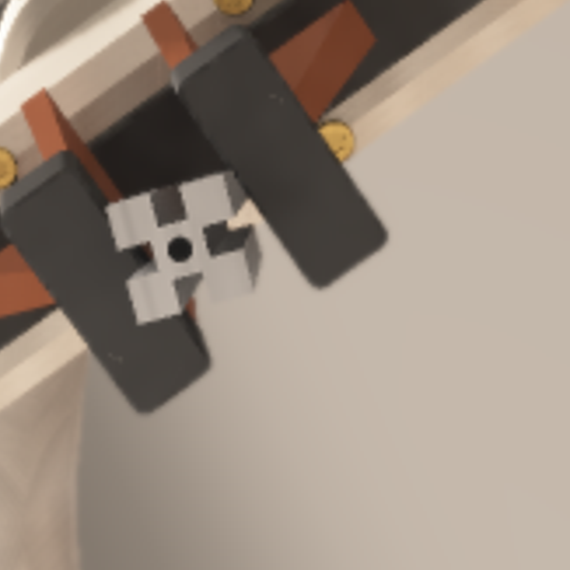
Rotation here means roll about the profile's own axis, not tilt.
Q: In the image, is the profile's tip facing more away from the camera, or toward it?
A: Toward

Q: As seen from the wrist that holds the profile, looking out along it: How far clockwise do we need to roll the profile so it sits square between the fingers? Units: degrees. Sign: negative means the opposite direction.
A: 20
